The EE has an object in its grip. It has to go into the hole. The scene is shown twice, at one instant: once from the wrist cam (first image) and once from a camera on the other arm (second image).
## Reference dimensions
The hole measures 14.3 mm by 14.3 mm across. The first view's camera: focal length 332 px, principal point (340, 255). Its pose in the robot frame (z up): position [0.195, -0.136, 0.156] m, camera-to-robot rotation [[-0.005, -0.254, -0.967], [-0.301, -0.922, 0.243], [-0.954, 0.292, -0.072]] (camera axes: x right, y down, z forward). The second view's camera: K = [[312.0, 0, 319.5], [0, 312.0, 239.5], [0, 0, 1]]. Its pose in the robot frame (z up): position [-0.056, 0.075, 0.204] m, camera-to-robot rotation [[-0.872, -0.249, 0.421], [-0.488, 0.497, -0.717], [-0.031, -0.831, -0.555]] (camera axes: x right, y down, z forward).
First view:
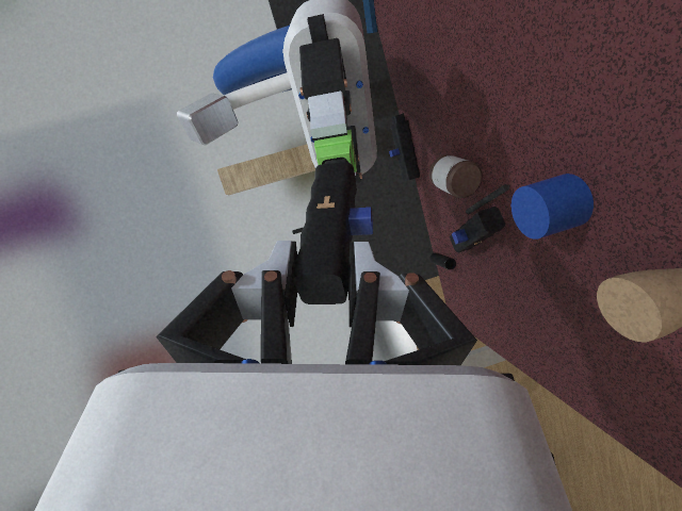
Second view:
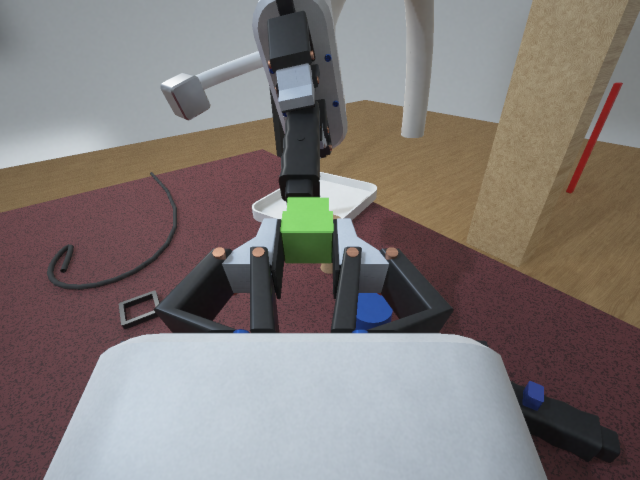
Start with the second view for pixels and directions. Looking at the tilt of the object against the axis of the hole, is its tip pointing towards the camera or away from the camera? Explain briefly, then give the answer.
Tip at (299, 201)
50 mm back along its center line: (302, 142)
If it were straight, that would be at (302, 147)
The difference has a component of 5.6 px towards the camera
At about 1.42 px/mm, that's 5.6 / 1.42 = 3.9 mm
Its tail end leans asin(3.9 / 50) = 4° that way, so its tip points away from the camera
=> Away

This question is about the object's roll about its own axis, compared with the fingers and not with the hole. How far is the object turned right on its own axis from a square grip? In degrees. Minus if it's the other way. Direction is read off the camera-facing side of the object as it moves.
10

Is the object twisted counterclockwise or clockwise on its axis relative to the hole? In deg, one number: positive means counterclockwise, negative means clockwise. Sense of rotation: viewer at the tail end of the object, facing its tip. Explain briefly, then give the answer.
Across its tip, its midline runs from (286, 202) to (311, 201)
Matched to the hole, that would run from (286, 201) to (312, 201)
So it's rolled about 2° clockwise
=> -2

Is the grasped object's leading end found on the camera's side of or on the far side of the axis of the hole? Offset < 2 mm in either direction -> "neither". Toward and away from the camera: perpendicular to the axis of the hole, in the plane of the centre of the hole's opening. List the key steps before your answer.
The second view: tip at (299, 201), hole at (308, 211)
The first view: tip at (337, 170), hole at (336, 169)
Let g be the gap along the axis, d the offset away from the second view's camera, and s the offset to the right in the second view
s ≈ -5.1 mm
In the second view it looks 4.8 mm out along the axis: 0.69 g - 0.72 d - 0.02 s = 4.8
In the first view it looks 1.1 mm across the axis (right is positive): 0.96 d + 0.28 s = 1.1
Solving: g = 9.6 mm, d = 2.6 mm
=> Far side

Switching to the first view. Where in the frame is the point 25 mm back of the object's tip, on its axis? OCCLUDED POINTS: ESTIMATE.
(333, 198)

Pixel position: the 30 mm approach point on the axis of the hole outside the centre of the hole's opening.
(335, 201)

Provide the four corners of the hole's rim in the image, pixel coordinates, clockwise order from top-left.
(321, 160), (345, 157), (349, 177), (326, 181)

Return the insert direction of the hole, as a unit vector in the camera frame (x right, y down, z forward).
[0.00, -0.74, 0.67]

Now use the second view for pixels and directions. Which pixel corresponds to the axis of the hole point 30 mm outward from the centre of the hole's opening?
(310, 174)

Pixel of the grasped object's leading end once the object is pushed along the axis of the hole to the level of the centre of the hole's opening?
(298, 214)

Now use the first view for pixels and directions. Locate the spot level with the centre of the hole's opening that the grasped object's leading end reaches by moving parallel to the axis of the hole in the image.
(338, 161)
